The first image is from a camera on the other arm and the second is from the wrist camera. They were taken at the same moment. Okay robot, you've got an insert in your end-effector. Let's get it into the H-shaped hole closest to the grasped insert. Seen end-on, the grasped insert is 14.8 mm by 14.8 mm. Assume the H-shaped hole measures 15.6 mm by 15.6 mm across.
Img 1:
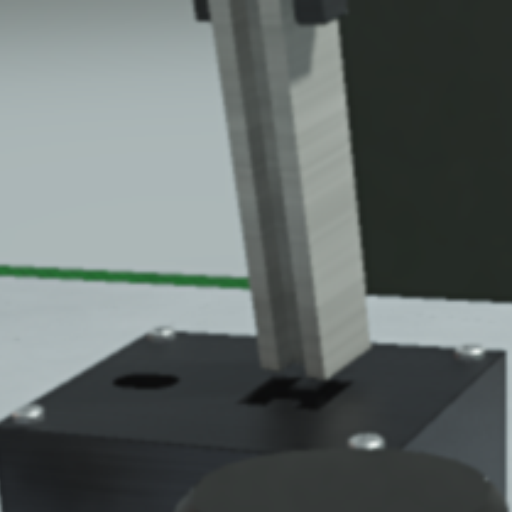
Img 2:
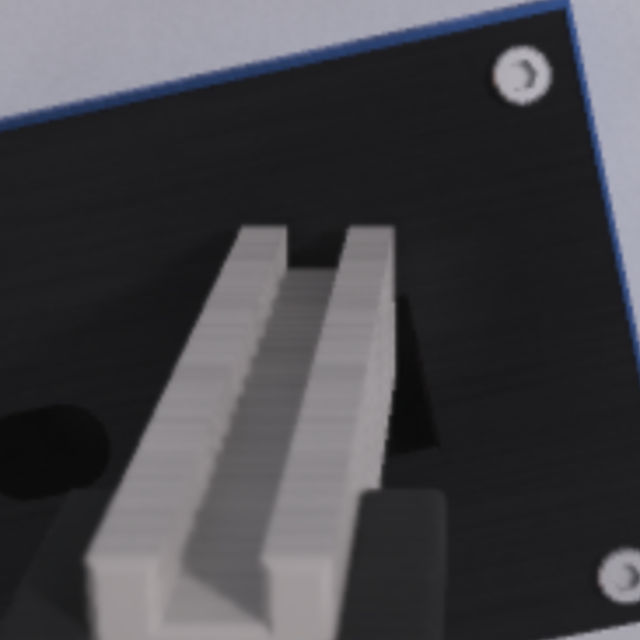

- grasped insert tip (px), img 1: (316, 360)
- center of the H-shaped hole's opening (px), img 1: (295, 392)
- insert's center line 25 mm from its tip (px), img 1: (300, 231)
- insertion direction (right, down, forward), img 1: [0.09, 0.88, 0.46]
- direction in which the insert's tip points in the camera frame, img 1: [0.16, 0.82, 0.56]
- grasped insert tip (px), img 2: (320, 297)
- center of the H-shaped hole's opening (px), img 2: (345, 389)
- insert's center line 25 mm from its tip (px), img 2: (299, 370)
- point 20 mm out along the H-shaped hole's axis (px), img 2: (326, 425)
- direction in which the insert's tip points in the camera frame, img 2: [0.00, -0.32, 0.95]
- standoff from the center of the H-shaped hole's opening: 3.1 mm
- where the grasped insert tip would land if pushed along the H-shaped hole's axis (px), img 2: (323, 294)
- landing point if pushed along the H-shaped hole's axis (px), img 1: (317, 375)
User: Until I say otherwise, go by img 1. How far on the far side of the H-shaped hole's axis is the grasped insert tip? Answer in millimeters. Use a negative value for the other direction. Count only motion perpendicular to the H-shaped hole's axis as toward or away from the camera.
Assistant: 9.0
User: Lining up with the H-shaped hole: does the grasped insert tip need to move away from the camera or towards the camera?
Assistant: towards
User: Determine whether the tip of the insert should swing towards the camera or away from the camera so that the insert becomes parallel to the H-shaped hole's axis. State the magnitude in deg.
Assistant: 7 degrees towards
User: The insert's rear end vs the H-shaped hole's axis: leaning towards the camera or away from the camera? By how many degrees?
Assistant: 7 degrees towards
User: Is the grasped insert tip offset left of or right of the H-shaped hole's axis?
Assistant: right
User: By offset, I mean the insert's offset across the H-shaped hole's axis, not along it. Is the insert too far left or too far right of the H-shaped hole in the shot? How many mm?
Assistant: Right, 4.2 mm
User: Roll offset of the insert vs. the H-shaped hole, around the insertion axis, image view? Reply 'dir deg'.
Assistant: cw 12
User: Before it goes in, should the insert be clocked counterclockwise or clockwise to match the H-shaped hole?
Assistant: counterclockwise
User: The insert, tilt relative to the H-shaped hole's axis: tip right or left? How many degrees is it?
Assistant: 4 degrees right
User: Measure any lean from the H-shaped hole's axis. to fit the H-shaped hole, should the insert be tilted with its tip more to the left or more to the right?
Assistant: left
